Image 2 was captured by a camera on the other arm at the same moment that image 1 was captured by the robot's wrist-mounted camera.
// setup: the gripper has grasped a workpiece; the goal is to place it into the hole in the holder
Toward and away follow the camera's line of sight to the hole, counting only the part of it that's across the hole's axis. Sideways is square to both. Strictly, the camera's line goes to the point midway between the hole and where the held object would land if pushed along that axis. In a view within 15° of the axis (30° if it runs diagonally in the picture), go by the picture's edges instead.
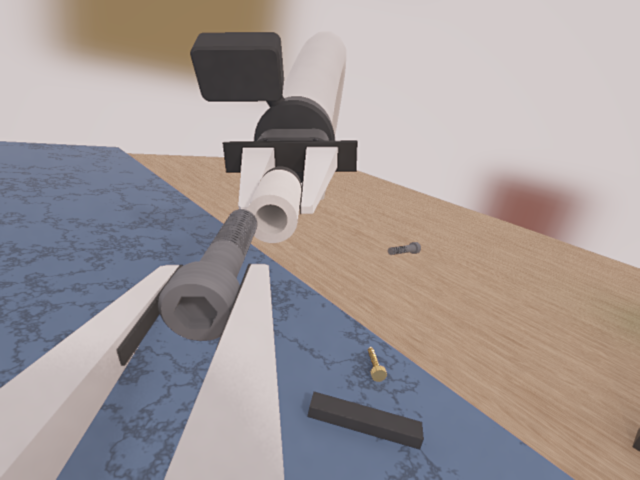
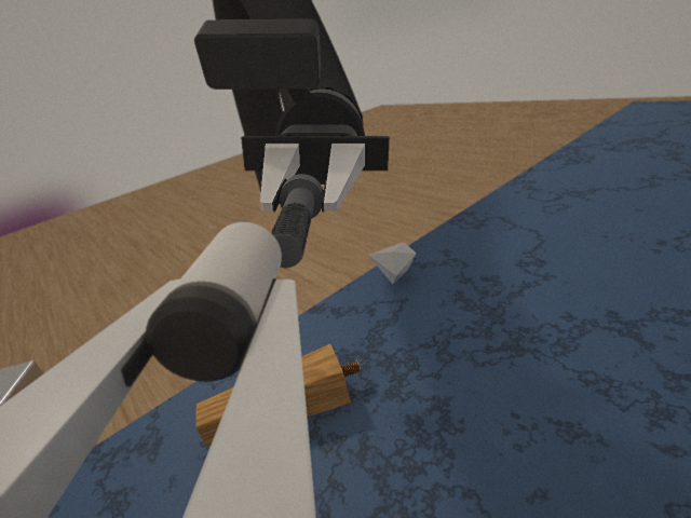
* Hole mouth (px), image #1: (271, 219)
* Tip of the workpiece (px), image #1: (242, 222)
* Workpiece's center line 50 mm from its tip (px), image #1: (207, 291)
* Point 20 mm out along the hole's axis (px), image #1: (264, 241)
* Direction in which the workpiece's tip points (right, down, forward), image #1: [-0.01, -0.40, 0.91]
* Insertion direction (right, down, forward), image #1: [-0.01, -0.43, 0.90]
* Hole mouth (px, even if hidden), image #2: (247, 254)
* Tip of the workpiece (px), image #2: (284, 252)
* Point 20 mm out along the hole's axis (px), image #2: (260, 231)
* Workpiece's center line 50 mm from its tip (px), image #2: (301, 201)
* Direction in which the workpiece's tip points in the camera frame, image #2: [0.00, 0.45, -0.90]
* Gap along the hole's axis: 2 mm
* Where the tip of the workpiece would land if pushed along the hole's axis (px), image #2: (283, 255)
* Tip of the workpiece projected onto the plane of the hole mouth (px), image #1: (244, 220)
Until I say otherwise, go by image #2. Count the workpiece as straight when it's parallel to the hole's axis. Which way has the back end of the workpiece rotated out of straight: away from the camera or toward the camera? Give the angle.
Toward the camera, 2°
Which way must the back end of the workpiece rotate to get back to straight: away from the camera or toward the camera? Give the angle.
Away from the camera, 2°
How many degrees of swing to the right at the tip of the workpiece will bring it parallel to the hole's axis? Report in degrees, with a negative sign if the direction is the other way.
-1
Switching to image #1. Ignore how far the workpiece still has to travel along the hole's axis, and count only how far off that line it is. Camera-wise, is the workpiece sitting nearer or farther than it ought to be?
farther
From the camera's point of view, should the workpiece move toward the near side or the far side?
Toward the near side.
